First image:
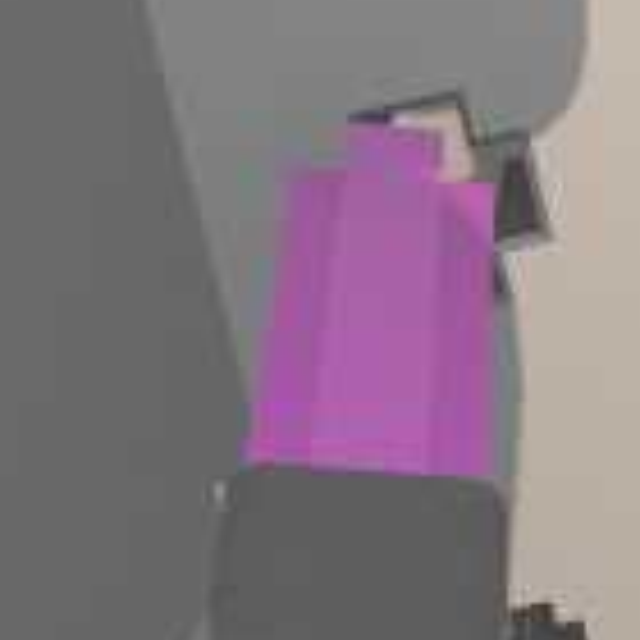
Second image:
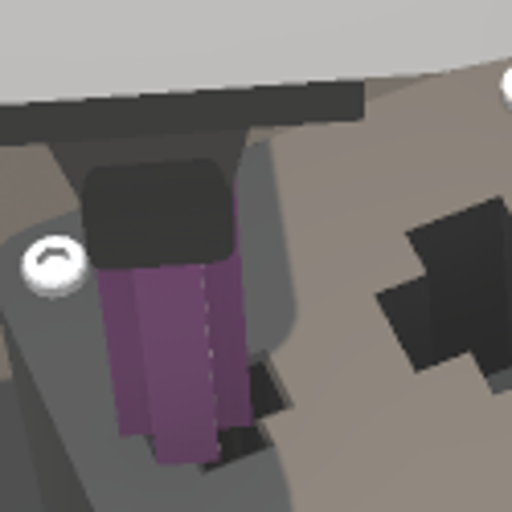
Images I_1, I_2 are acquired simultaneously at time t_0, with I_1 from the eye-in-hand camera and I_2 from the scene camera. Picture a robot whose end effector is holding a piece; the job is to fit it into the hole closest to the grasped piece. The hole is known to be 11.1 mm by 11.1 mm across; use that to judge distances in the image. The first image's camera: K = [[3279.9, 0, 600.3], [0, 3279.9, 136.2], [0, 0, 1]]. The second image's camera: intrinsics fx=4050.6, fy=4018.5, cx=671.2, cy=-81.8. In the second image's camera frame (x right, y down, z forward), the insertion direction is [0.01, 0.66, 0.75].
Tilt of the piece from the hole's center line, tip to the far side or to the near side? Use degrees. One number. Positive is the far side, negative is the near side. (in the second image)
12

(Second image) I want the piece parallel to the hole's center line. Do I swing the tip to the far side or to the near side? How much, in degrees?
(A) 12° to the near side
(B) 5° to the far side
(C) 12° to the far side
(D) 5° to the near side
A

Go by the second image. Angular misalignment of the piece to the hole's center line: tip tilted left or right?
left

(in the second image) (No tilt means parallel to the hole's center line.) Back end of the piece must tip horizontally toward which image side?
Left

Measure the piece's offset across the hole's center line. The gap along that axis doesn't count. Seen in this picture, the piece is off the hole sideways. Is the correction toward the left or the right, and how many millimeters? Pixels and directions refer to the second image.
Toward the right, 2.2 mm

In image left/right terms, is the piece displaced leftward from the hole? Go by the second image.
Yes

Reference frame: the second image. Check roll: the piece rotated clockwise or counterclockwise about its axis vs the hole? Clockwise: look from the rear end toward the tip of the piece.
clockwise

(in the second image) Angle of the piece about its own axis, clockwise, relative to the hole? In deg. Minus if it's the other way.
19
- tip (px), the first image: (389, 219)
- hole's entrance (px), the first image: (430, 209)
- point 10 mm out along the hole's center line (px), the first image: (420, 246)
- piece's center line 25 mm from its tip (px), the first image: (371, 425)
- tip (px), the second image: (184, 403)
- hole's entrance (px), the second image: (211, 404)
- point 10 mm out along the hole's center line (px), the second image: (200, 335)
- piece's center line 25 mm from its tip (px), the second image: (171, 275)
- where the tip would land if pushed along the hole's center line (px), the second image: (186, 412)
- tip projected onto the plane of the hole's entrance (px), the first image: (391, 214)
